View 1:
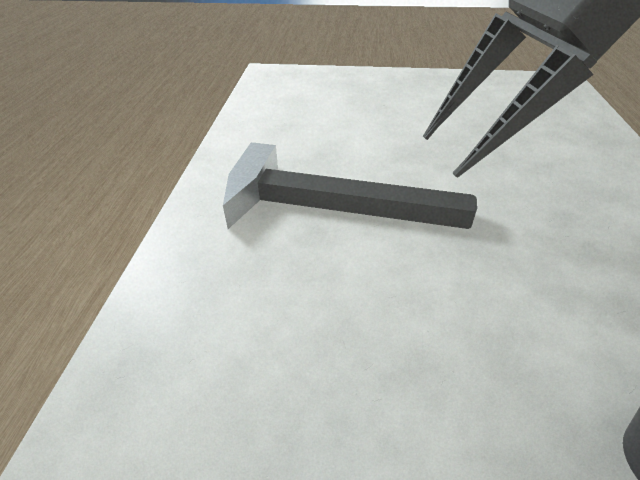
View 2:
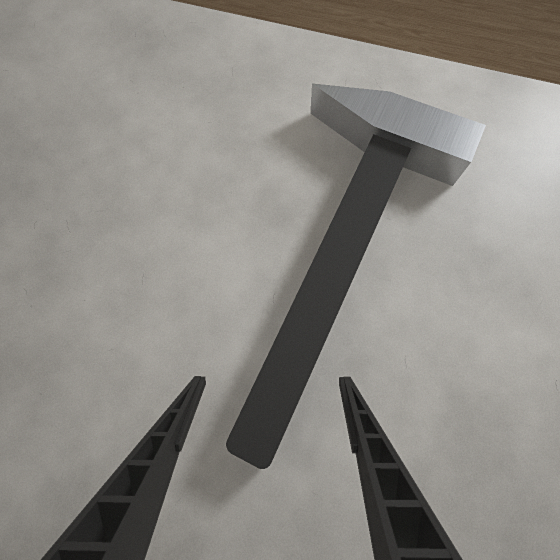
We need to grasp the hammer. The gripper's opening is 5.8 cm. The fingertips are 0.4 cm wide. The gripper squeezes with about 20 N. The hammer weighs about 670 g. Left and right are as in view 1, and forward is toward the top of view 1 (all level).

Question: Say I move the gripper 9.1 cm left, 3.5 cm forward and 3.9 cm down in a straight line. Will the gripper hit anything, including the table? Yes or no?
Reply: No
